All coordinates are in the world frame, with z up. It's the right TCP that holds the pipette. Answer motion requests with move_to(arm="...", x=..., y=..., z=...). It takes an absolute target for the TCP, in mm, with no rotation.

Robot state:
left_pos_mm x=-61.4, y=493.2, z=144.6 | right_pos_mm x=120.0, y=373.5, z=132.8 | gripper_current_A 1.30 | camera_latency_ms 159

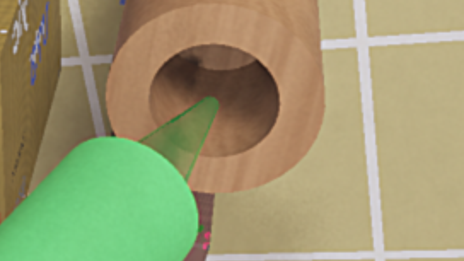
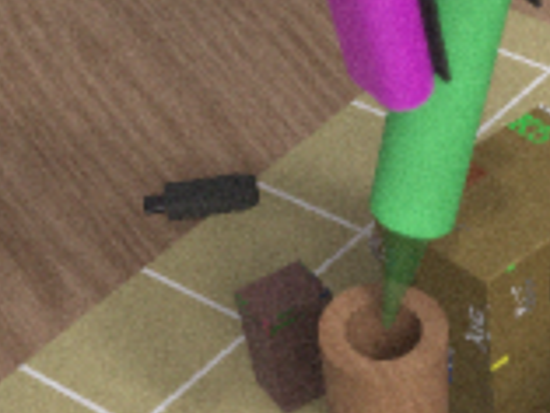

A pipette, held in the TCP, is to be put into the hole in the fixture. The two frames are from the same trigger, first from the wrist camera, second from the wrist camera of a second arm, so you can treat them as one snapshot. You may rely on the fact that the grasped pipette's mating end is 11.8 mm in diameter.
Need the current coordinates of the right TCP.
x=120.0, y=373.5, z=132.8
